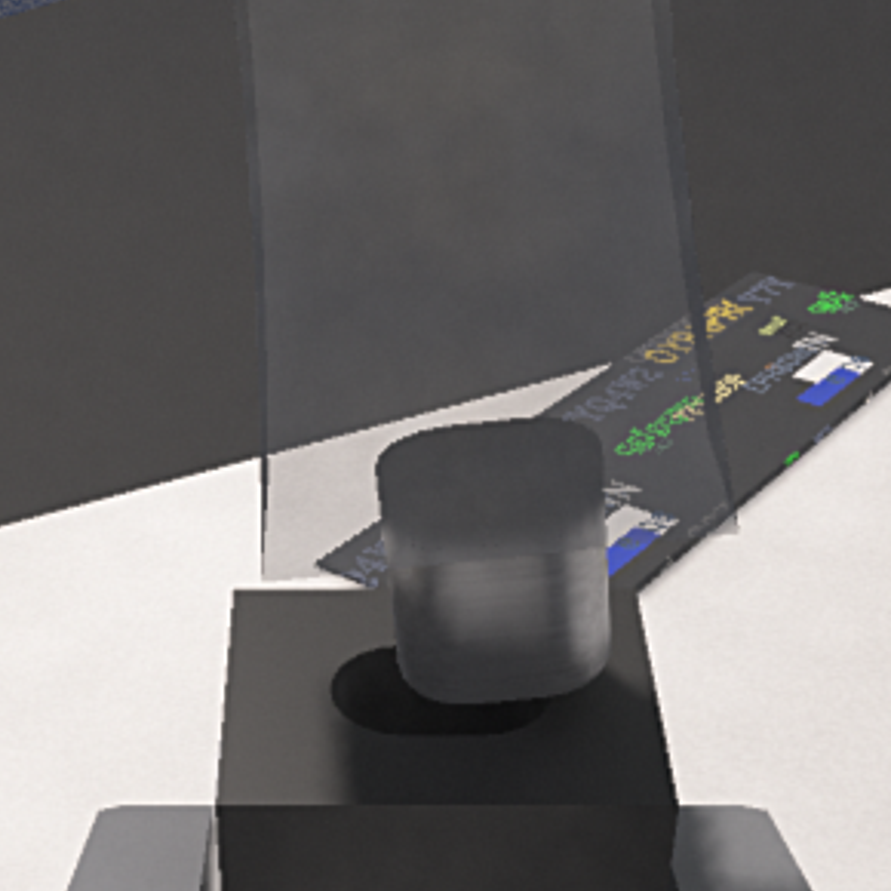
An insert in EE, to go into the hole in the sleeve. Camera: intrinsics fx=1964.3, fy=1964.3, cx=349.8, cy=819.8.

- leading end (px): (505, 662)
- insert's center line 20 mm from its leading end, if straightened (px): (525, 333)
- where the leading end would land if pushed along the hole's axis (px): (504, 678)
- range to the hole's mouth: 11.0 cm
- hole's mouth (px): (440, 689)

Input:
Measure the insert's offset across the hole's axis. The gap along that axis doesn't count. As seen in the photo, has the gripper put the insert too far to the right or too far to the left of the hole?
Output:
It has put it too far to the right.

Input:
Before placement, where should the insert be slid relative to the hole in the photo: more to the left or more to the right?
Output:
It should be slid more to the left.
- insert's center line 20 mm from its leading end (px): (477, 327)

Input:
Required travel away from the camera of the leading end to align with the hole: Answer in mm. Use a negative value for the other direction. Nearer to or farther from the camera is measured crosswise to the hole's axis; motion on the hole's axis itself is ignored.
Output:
-1.3

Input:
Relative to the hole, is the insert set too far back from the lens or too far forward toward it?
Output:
Too far back from the lens, 1.3 mm.
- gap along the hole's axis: 1.1 mm

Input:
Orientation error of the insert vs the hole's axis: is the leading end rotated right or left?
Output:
right
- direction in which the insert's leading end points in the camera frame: [0.12, 0.79, 0.61]

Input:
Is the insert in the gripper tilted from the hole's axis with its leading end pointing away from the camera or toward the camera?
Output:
toward

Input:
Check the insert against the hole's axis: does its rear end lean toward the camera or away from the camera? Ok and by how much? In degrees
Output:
2° away
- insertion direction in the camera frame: [0.00, 0.76, 0.65]
